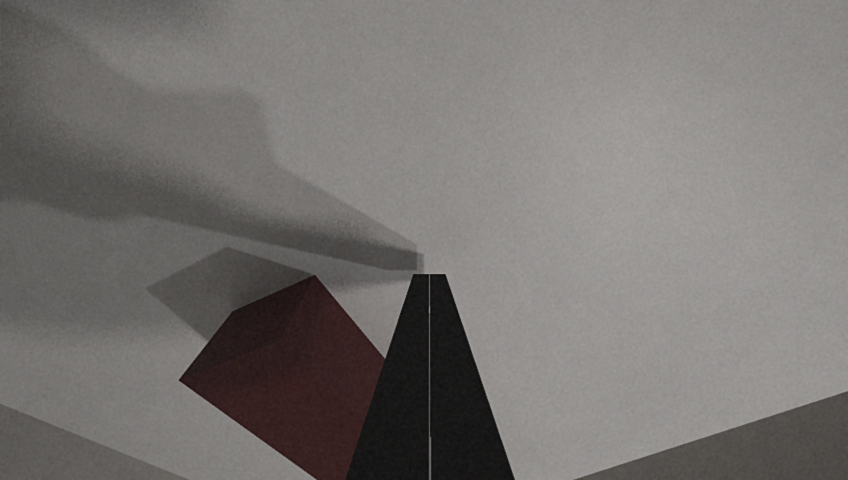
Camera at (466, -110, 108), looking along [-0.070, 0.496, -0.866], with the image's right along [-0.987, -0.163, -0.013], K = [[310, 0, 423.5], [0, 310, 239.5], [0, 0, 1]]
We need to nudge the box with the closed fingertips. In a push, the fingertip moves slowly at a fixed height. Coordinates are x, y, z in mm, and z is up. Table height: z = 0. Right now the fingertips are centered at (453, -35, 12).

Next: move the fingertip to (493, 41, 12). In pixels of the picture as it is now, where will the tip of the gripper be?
(324, 391)

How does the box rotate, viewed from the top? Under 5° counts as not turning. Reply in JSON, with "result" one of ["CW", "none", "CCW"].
{"result": "none"}
